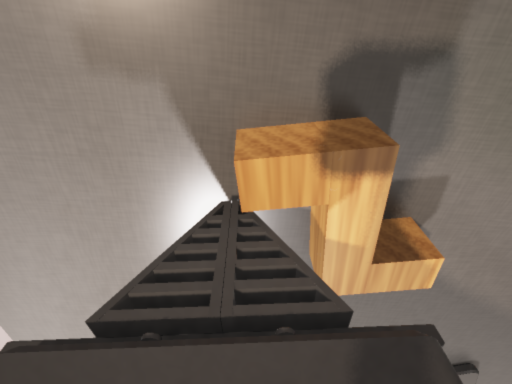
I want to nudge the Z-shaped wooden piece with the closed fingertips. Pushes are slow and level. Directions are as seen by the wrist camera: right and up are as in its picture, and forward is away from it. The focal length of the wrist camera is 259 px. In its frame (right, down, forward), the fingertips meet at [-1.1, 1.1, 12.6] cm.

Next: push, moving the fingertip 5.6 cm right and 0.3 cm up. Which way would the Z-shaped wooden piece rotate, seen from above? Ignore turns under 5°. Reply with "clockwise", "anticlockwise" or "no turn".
no turn

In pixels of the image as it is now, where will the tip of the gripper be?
[346, 208]

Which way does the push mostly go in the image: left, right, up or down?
right

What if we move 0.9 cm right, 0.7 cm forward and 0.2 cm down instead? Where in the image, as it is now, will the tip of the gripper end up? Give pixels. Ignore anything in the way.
[251, 216]

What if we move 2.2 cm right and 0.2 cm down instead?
[277, 217]

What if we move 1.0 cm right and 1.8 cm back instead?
[252, 217]

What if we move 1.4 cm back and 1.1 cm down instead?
[230, 241]
